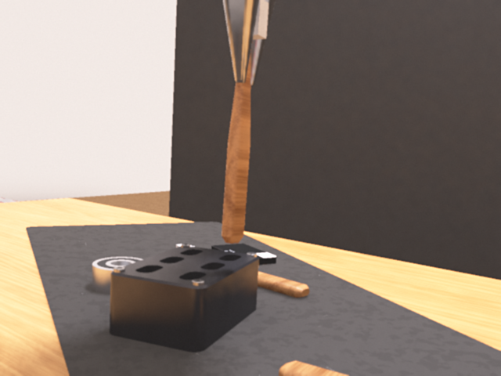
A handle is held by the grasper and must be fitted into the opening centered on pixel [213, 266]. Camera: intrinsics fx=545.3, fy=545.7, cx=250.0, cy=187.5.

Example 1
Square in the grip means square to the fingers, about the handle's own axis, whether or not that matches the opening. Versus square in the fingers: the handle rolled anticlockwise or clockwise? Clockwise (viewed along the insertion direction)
clockwise
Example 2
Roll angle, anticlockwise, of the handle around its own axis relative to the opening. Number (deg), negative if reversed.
-12
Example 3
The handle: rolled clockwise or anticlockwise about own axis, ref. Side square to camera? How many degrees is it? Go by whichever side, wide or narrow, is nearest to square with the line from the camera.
35° clockwise
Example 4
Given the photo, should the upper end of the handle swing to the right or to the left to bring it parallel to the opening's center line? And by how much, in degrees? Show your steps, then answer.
Leading end at x=232, y=242
50 mm back along its center line: x=238, y=159
If it were straight, that would be at x=236, y=159
The difference has a component of 2.0 px to the right
At about 1.69 px/mm, that's 2.0 / 1.69 = 1.2 mm
Its upper end leans asin(1.2 / 50) = 1° that way, so its leading end points to the left
Answer: 1° left
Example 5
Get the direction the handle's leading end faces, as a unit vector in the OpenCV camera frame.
[-0.07, 1.00, 0.00]
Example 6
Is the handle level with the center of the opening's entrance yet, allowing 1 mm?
no
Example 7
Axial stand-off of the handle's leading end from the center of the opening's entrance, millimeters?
17.3 mm
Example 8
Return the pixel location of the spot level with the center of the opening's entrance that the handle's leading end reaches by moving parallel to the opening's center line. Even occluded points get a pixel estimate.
x=230, y=271
